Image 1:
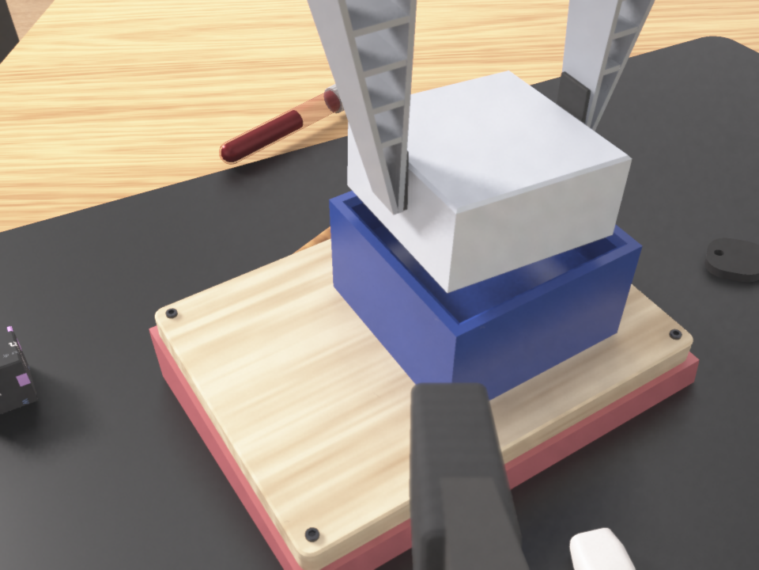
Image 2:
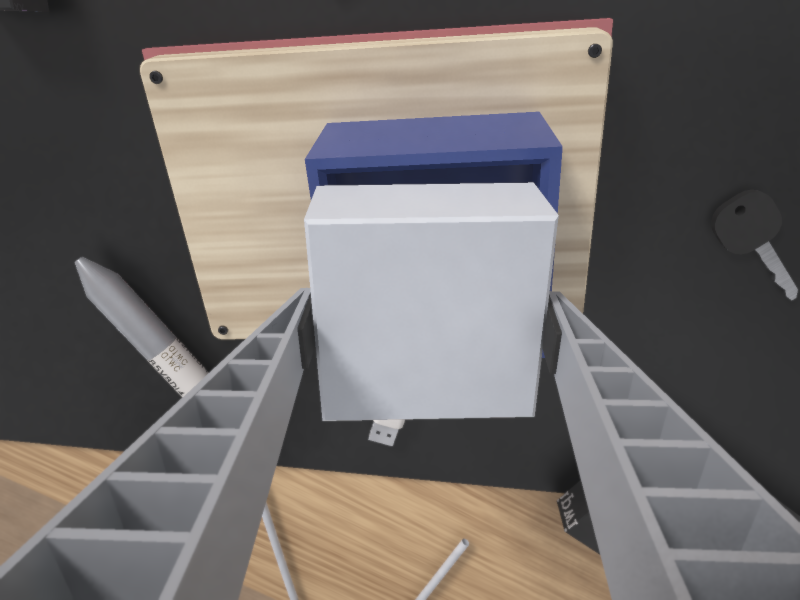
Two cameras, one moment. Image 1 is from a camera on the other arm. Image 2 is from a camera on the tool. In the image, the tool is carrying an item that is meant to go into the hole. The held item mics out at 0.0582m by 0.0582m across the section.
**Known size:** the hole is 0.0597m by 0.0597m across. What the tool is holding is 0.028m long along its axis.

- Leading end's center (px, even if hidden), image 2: (424, 280)
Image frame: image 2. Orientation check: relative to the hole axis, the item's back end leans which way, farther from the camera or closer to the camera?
Closer
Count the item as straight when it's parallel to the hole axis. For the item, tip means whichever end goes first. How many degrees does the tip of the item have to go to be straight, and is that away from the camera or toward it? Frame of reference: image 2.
3°, toward the camera
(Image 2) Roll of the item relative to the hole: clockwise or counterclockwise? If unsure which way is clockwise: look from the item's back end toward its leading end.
Clockwise
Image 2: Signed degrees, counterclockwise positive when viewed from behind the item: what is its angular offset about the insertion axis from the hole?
-3
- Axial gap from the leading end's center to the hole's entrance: 6 mm
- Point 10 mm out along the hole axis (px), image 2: (436, 283)
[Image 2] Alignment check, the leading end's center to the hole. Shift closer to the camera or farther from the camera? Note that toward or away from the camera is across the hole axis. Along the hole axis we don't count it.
Closer
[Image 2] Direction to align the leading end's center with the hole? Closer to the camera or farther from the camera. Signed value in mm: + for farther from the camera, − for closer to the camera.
-1
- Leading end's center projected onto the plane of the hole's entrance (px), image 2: (424, 270)
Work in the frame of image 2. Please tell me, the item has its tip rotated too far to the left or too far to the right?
Too far to the left.
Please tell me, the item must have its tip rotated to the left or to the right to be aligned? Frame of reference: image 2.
To the right.
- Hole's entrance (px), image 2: (436, 267)
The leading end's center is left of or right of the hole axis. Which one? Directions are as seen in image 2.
Left
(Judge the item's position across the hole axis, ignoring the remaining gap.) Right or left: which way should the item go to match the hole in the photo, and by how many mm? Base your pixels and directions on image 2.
Right, 3 mm
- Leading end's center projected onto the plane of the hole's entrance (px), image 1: (474, 227)
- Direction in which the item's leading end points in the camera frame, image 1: [-0.03, 0.76, 0.65]
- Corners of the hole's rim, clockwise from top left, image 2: (325, 176), (542, 166), (531, 345), (348, 350)
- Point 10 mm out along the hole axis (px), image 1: (484, 197)
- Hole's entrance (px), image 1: (481, 222)
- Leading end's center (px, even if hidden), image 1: (475, 211)
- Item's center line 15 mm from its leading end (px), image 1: (481, 170)
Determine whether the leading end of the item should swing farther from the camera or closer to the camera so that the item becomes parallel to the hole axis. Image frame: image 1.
Farther
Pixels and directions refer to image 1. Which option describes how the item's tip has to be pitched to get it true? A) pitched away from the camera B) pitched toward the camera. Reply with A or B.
A
